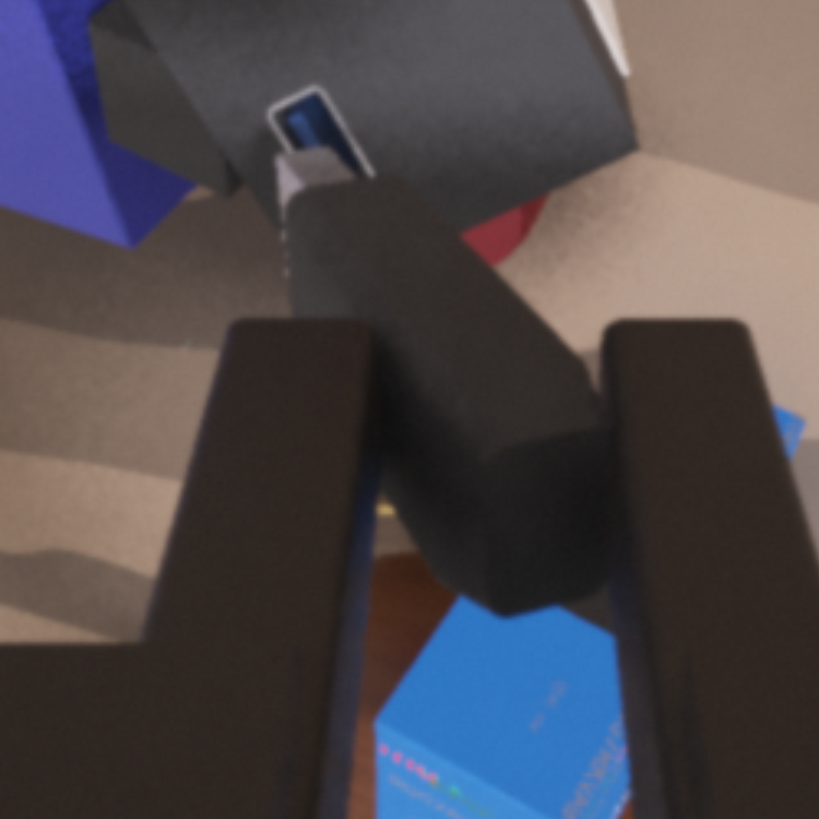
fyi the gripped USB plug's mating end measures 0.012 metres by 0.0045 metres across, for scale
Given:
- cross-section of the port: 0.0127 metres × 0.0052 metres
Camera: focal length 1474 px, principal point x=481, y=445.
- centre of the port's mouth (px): x=329, y=158
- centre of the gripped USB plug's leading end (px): x=307, y=217
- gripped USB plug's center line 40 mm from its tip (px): x=485, y=443
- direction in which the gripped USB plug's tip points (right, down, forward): [-0.37, -0.48, 0.80]
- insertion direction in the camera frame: [-0.01, -0.57, 0.82]
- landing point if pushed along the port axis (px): x=321, y=149
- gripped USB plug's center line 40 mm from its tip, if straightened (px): x=249, y=505

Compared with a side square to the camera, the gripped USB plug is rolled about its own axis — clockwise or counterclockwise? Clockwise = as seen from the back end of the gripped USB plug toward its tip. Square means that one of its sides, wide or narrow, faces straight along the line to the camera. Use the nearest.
clockwise

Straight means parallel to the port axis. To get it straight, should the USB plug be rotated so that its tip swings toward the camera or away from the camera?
Toward the camera

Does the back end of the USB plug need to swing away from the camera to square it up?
Yes

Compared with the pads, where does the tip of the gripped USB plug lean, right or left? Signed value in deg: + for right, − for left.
-22

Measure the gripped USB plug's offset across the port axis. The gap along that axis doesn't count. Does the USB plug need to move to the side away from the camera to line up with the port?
Yes

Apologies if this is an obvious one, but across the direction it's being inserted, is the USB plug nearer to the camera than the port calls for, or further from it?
nearer

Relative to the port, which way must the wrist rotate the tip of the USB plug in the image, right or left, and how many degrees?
Right, 20 degrees

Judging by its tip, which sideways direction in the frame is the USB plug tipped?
Left

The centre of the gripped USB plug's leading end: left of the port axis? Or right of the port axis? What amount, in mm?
left, 0.8 mm

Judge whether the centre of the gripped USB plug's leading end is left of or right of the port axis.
left

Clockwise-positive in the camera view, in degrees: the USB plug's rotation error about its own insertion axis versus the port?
27°
